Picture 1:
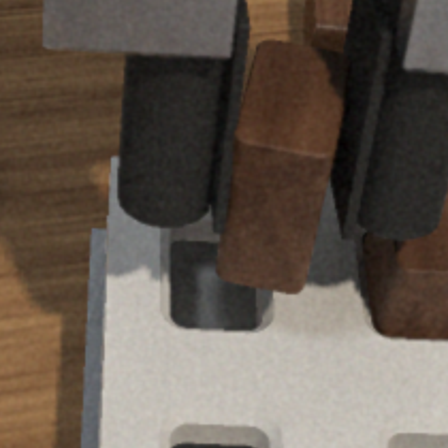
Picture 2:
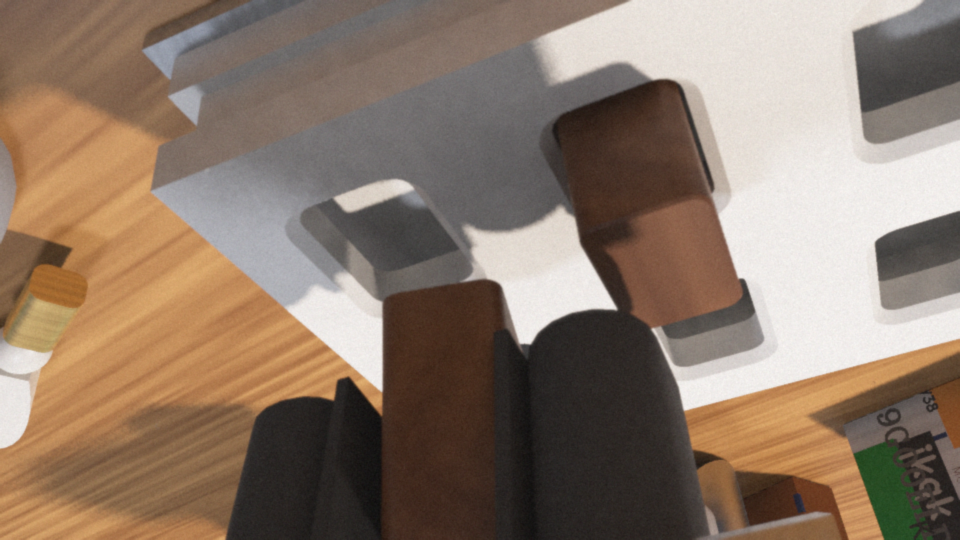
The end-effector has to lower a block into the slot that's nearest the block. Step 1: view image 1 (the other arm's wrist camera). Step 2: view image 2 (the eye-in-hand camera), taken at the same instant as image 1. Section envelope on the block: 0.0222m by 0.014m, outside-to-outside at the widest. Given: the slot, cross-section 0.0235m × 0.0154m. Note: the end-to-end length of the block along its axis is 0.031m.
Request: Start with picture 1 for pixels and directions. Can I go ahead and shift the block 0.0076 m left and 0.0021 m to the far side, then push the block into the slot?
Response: Not yet. Turn the block 12° counterclockwise, as seen from its tail end. Then make that move, and slide it straight in.
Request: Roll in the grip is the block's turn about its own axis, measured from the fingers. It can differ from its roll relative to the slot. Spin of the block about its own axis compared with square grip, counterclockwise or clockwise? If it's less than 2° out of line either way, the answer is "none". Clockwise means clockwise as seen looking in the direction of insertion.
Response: clockwise
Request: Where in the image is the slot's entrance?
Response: (215, 267)
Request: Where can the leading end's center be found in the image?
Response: (269, 236)
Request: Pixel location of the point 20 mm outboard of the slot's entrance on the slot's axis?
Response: (229, 186)
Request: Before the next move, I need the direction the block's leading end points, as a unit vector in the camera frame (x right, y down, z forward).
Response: [-0.06, 0.64, 0.77]
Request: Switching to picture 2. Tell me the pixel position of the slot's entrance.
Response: (391, 256)
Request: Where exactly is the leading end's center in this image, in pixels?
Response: (458, 334)
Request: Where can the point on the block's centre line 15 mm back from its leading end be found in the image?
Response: (465, 448)
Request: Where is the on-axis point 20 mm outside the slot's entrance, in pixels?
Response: (395, 392)
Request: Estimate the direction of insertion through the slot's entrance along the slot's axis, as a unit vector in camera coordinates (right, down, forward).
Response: [-0.09, -0.80, 0.59]
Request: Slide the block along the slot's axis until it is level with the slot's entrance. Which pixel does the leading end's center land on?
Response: (451, 254)
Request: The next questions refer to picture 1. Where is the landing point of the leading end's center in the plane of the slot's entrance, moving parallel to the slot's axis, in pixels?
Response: (258, 285)
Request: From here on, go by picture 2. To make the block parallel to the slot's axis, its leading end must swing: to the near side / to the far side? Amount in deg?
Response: 0°
